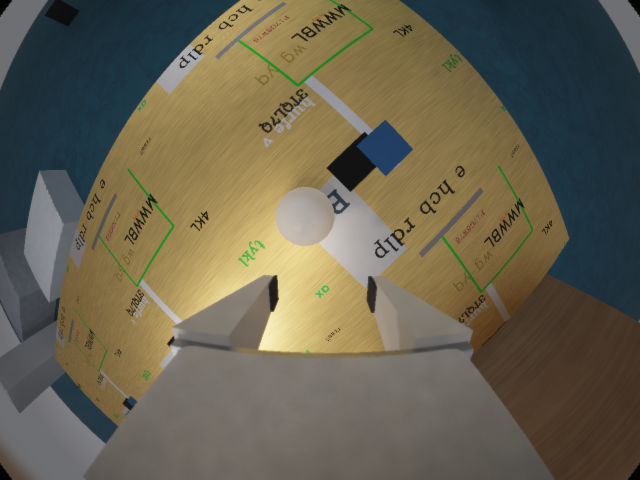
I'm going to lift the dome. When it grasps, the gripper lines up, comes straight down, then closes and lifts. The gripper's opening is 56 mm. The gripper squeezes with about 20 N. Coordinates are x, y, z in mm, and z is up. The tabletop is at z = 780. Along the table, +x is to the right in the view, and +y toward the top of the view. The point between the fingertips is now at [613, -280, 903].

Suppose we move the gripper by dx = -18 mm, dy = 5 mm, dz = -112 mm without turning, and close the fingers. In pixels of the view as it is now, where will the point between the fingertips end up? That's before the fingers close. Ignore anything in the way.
[306, 242]

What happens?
It slips out of the fingers as they lift.
